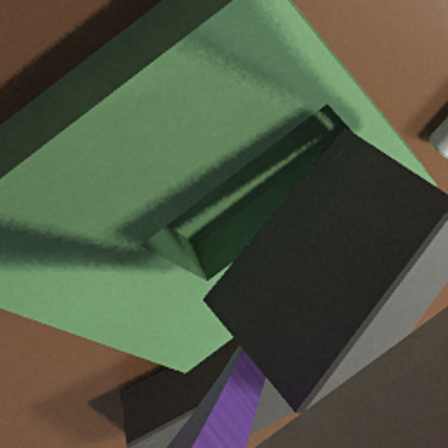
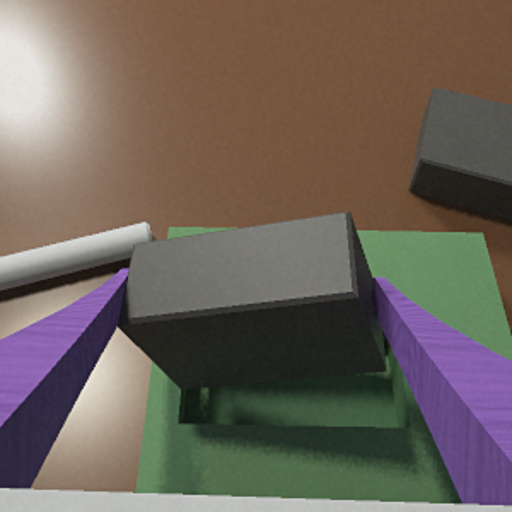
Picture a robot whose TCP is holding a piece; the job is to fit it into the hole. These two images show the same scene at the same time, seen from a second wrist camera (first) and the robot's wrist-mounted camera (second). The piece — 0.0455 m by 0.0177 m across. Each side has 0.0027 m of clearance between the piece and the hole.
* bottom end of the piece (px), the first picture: (294, 223)
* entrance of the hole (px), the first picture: (263, 198)
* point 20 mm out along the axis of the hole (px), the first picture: (291, 266)
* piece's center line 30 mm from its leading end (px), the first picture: (389, 307)
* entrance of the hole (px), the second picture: (292, 370)
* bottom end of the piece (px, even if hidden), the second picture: (280, 341)
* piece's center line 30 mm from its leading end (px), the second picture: (237, 273)
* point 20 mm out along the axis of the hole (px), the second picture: (299, 337)
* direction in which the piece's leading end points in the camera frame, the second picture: [0.30, 0.70, 0.65]
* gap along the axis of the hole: 8.8 mm
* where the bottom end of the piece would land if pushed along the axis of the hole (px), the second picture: (278, 355)
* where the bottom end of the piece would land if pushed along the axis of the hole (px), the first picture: (282, 196)
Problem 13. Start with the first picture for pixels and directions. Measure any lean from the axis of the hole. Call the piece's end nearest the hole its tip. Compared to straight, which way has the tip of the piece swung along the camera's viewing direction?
Away from the camera
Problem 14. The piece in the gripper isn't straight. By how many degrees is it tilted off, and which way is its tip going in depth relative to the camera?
2°, tip away from the camera
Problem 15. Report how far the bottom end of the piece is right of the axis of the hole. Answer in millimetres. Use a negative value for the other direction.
+4.1
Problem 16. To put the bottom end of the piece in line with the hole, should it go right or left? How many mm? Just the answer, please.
left, 4.1 mm
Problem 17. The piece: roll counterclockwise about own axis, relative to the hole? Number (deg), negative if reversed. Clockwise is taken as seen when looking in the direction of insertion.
-1
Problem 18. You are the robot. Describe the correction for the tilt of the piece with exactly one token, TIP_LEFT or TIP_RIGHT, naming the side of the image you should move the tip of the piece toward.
TIP_RIGHT
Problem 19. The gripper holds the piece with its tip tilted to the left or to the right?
The tip is tilted to the left.
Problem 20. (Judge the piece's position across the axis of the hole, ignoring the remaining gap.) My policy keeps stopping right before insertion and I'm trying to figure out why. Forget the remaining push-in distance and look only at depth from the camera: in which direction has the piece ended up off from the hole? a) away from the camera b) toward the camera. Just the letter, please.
a
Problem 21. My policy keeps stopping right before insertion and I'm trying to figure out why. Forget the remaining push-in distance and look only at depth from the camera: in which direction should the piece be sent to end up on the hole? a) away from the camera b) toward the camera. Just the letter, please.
b
